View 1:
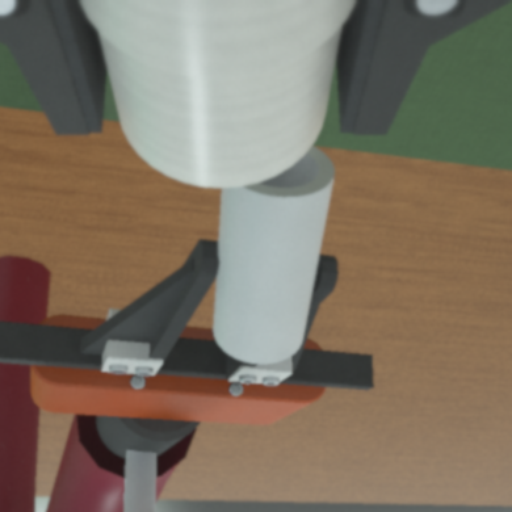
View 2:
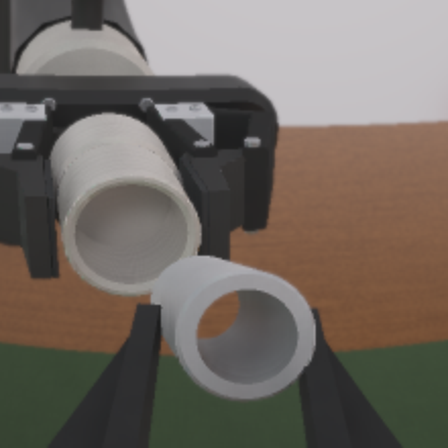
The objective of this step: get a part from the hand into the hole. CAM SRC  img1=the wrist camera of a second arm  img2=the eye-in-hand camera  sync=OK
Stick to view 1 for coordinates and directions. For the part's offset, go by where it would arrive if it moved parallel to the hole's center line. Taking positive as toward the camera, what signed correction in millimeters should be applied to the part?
+5.7 mm
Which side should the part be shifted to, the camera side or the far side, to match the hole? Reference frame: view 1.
The camera side, 5.7 mm.
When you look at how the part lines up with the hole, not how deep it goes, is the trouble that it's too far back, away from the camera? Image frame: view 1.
Yes
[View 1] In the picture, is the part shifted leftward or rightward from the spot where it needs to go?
It's shifted rightward.
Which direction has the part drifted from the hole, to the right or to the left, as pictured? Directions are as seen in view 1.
It has drifted to the right.
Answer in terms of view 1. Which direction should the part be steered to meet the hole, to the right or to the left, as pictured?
It should be steered to the left.
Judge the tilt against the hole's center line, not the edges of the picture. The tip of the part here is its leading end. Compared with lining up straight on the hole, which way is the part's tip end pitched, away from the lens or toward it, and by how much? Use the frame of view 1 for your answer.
Away from the lens, 23.8°
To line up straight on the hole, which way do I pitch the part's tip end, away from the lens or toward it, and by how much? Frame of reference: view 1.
Toward the lens, 23.8°
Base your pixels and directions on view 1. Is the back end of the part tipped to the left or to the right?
left
